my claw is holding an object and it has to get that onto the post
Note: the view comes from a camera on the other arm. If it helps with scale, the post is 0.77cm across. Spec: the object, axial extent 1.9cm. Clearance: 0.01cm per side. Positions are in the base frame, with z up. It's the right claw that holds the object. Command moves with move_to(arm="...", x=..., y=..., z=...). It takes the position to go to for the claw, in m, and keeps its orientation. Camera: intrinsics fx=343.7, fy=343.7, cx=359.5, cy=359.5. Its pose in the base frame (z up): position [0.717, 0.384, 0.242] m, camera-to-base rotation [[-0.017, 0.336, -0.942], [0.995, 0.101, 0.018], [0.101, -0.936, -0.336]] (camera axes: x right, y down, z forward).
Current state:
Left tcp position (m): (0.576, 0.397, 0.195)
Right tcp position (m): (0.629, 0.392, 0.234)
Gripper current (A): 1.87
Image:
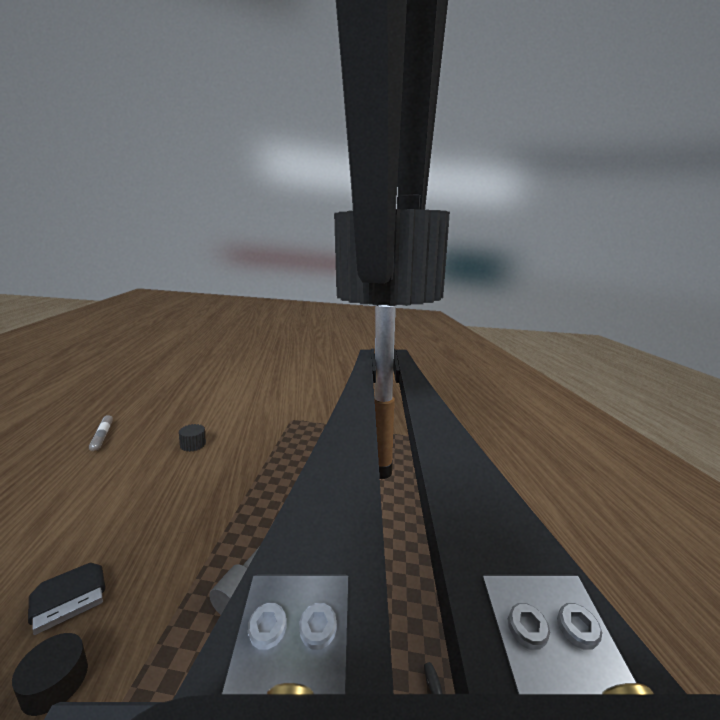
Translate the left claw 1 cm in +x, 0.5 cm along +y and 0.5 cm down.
move_to(arm="left", x=0.586, y=0.402, z=0.190)
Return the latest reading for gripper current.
1.87 A
